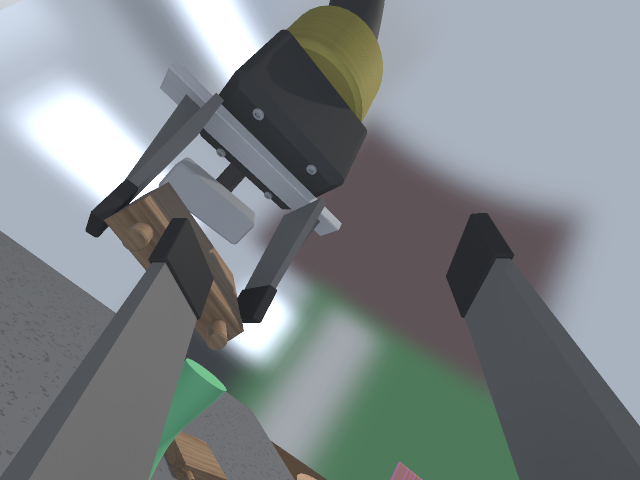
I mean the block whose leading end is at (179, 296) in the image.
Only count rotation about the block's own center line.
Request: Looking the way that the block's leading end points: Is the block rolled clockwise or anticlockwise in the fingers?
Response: Anticlockwise
